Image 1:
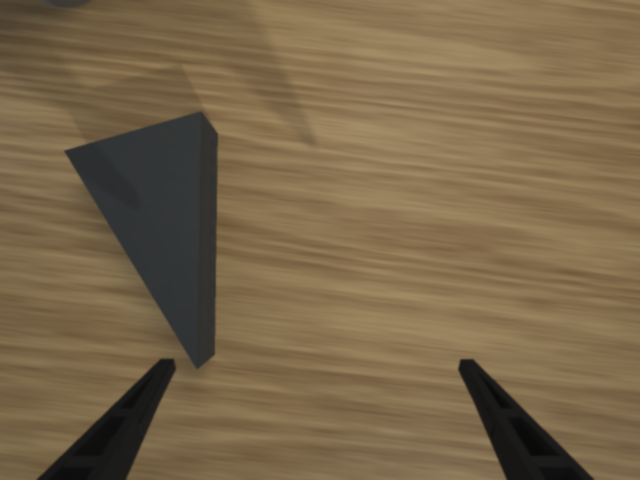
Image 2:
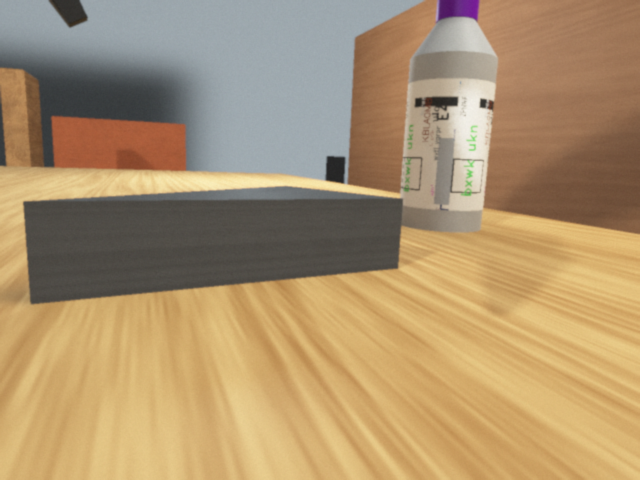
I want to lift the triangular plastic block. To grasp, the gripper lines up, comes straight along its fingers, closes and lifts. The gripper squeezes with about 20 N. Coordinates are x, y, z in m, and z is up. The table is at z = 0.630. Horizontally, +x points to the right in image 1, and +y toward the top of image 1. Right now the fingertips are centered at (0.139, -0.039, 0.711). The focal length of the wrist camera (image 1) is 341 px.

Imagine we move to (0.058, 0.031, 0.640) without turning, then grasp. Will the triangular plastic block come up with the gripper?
Yes.

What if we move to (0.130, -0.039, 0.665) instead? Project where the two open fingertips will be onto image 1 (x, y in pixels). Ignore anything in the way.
(194, 339) and (404, 339)

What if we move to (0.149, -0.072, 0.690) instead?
(216, 428) and (464, 428)

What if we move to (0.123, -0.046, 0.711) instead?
(131, 382) and (416, 382)

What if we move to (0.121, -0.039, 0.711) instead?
(125, 364) and (411, 364)

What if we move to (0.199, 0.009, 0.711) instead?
(334, 233) and (607, 235)

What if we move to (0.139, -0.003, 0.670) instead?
(211, 266) and (423, 267)

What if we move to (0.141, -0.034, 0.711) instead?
(179, 349) and (461, 349)
